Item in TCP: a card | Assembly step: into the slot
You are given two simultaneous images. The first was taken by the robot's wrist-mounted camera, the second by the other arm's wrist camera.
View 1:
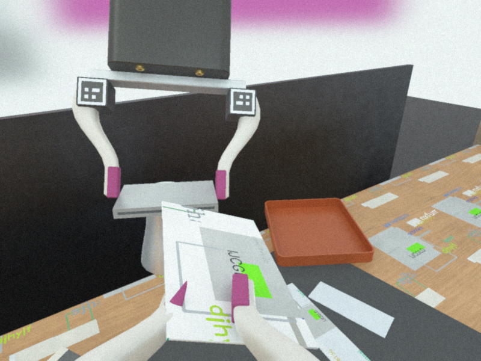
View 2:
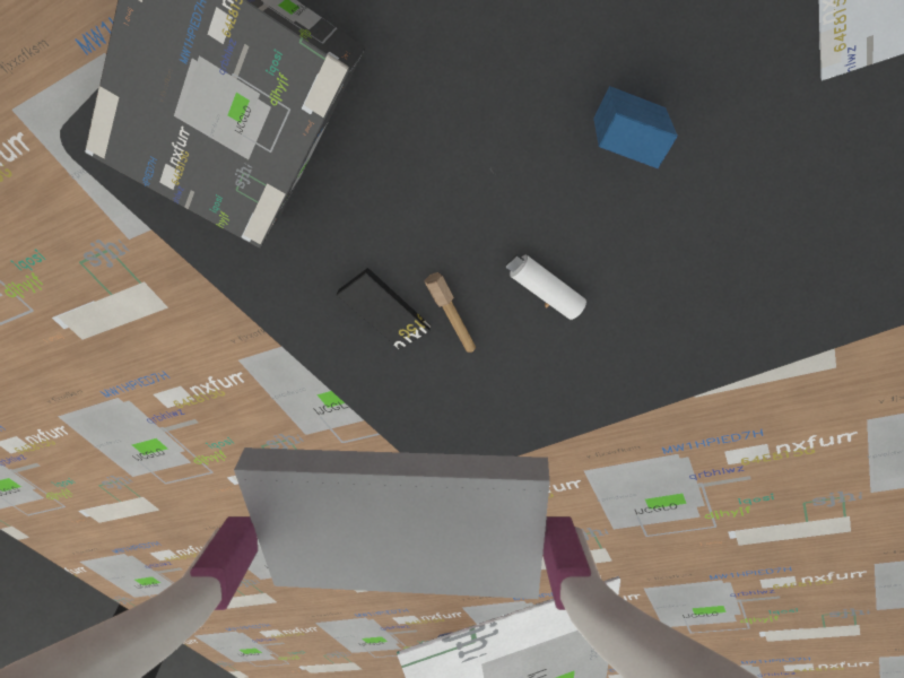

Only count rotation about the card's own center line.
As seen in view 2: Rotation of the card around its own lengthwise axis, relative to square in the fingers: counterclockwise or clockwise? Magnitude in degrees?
Counterclockwise, 21°

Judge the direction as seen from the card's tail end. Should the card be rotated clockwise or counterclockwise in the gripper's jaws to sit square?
Counterclockwise

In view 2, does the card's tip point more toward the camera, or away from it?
Toward

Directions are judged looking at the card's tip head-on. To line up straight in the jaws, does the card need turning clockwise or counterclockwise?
Clockwise
